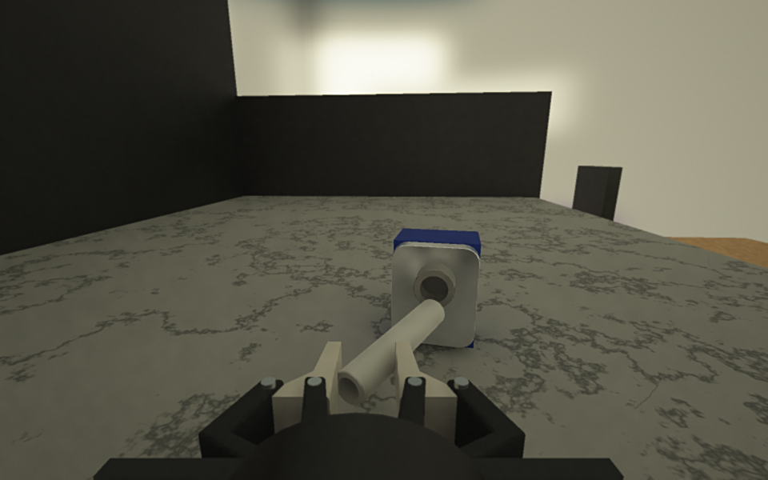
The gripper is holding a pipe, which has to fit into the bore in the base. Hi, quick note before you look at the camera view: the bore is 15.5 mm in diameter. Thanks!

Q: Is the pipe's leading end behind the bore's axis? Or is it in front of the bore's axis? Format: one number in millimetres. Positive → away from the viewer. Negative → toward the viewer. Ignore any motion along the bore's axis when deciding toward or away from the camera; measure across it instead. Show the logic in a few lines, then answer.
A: Tip at (432, 311), bore at (433, 289)
Gap along the axis ≈ 4.2 mm
Pushed straight in, it lands at (432, 308)
Its miss has a component of 18.7 px away from the viewer
Scale that way ≈ 1.68 px/mm
Offset = 18.7 / 1.68 = 11.1 mm
=> 11.1

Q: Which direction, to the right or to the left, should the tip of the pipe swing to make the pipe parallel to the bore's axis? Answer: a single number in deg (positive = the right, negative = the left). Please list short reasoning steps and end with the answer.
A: Tip at (432, 311)
50 mm back along its center line: (381, 358)
If it were straight, that would be at (422, 364)
The difference has a component of 42.2 px to the left
At about 2.42 px/mm, that's 42.2 / 2.42 = 17.4 mm
Its tail end leans asin(17.4 / 50) = 20° that way, so its tip points to the right
=> -20

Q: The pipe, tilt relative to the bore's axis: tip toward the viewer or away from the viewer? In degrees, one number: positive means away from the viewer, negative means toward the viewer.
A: -5
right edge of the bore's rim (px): (448, 292)
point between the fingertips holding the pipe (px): (368, 361)
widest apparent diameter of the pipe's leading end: 27 px
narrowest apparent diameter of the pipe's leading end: 21 px
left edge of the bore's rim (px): (419, 286)
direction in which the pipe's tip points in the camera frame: [0.55, -0.25, 0.80]
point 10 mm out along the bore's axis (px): (432, 296)
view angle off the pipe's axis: 36°
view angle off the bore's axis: 22°
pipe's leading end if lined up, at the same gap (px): (433, 292)
